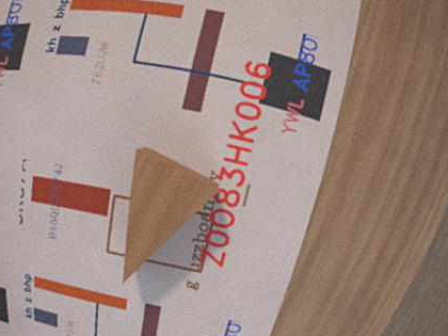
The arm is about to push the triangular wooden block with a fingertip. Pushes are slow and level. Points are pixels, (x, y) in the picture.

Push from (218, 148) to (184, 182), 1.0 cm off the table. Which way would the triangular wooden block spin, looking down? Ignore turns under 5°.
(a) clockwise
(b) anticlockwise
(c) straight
c
